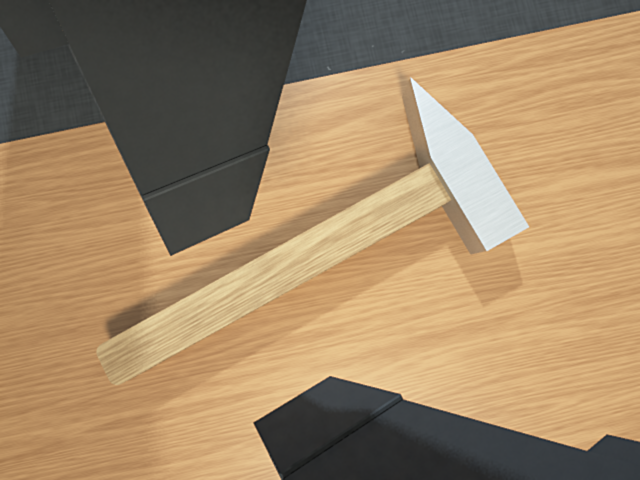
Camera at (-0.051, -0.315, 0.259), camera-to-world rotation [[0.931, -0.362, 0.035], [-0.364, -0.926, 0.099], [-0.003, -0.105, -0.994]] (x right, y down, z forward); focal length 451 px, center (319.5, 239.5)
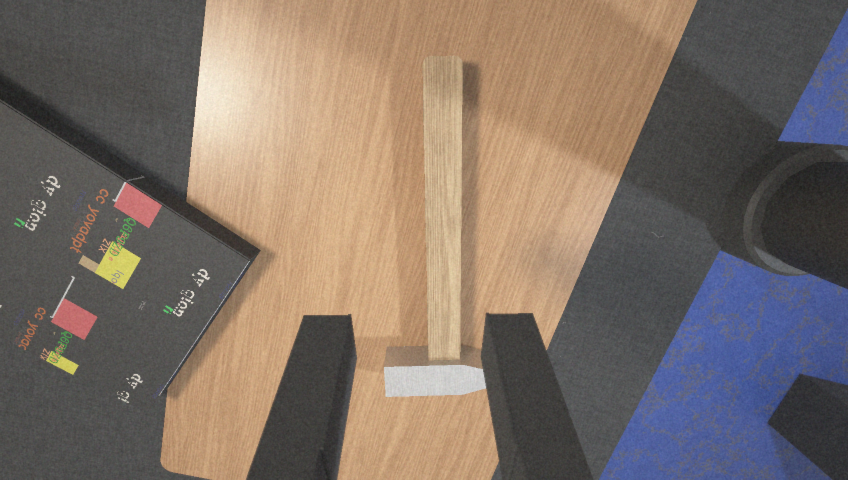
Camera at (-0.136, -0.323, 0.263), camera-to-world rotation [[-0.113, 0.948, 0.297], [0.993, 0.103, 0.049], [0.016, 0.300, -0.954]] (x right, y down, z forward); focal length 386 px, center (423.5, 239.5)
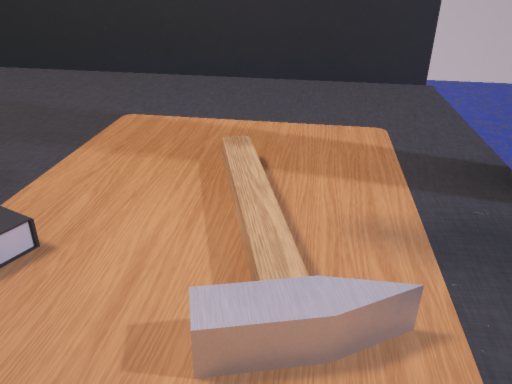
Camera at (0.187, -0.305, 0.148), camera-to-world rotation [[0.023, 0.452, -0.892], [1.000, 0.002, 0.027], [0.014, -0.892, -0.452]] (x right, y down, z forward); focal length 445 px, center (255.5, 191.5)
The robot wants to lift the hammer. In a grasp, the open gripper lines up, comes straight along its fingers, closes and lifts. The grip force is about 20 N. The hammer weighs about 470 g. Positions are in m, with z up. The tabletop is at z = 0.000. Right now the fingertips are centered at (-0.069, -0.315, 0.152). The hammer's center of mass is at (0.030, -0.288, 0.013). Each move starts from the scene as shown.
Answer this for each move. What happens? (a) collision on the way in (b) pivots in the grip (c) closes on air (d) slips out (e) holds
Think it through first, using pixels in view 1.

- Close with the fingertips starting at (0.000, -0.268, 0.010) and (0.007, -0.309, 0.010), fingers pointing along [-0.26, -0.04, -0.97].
Open fingertips: (375, 176) and (414, 240)
Their height above the table: 0.010 m
Way in: clear.
The fingers overlap it by 0.012 m from their tips.
Width at the pads: 0.023 m
Once gripped, the pads press on it head-on.
Weight: about 470 g
Center of mass: (439, 189)
The pads can hold that.
Answer: e

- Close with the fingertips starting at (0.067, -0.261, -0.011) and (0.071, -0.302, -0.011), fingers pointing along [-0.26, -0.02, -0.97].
Open fingertips: (467, 135) and (500, 195)
Their height above the table: -0.011 m
Way in: a finger hits the table at (527, 182).
Answer: a

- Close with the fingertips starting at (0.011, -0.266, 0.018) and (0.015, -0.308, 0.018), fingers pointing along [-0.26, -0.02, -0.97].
Open fingertips: (394, 162) and (430, 230)
Their height above the table: 0.018 m
Way in: clear.
The fingers overlap it by 0.004 m from their tips.
Width at the pads: 0.023 m
Once gripped, the pads press on it about 5° from head-on.
Weight: about 470 g
Center of mass: (439, 189)
The pads can hold that.
Answer: e

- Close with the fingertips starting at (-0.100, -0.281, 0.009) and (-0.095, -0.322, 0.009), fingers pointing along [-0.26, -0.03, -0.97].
Open fingertips: (217, 262) and (251, 329)
Their height above the table: 0.009 m
Way in: clear.
The fingers overlap it by 0.014 m from their tips.
Width at the pads: 0.022 m
Once gripped, the pads press on it head-on.
Weight: about 470 g
Center of mass: (439, 189)
That's more twist than the pads can resist.
Answer: b

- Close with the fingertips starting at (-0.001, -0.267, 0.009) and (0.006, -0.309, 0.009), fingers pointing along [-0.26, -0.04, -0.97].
Open fingertips: (373, 176) and (412, 239)
Their height above the table: 0.009 m
Way in: clear.
The fingers overlap it by 0.013 m from their tips.
Width at the pads: 0.023 m
Once gripped, the pads press on it head-on.
Weight: about 470 g
Center of mass: (439, 189)
The pads can hold that.
Answer: e

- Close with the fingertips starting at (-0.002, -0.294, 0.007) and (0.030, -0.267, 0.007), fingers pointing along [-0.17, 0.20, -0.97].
Open fingertips: (387, 221) and (421, 157)
Their height above the table: 0.007 m
Way in: a finger hits the hammer at (456, 159).
Answer: a

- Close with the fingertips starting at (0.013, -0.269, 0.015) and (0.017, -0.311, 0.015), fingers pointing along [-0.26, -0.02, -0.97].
Open fingertips: (398, 167) and (433, 235)
Their height above the table: 0.015 m
Way in: clear.
The fingers overlap it by 0.008 m from their tips.
Width at the pads: 0.024 m
Once gripped, the pads press on it head-on.
Weight: about 470 g
Center of mass: (439, 189)
The pads can hold that.
Answer: e

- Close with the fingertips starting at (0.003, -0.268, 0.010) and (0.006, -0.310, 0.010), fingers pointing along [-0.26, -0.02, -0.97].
Open fingertips: (380, 174) and (413, 242)
Their height above the table: 0.010 m
Way in: clear.
The fingers overlap it by 0.012 m from their tips.
Width at the pads: 0.024 m
Once gripped, the pads press on it head-on.
Weight: about 470 g
Center of mass: (439, 189)
The pads can hold that.
Answer: e
